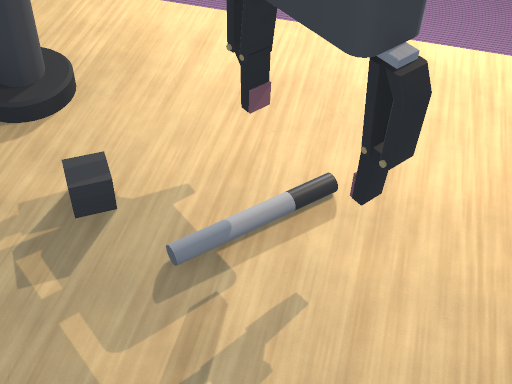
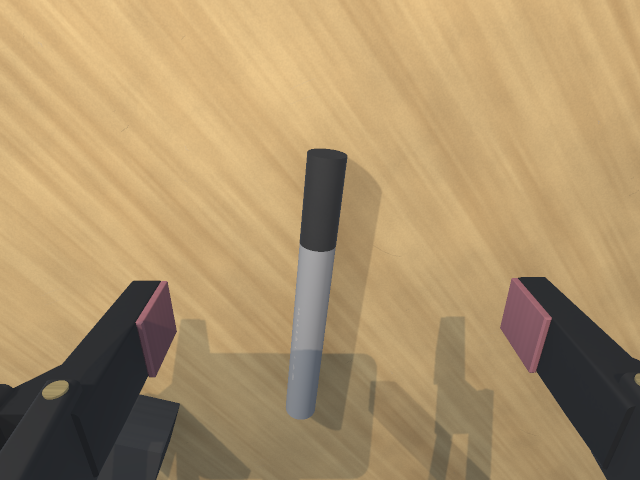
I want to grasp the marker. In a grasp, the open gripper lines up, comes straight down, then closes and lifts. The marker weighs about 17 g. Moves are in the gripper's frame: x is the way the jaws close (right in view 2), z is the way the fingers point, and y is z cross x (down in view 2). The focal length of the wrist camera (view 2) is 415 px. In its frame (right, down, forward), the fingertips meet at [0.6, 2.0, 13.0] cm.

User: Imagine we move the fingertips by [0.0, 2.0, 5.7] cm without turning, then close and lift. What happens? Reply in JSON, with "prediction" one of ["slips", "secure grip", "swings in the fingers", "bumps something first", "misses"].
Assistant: {"prediction": "secure grip"}

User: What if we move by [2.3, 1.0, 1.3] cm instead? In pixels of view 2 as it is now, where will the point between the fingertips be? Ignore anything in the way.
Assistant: [402, 307]
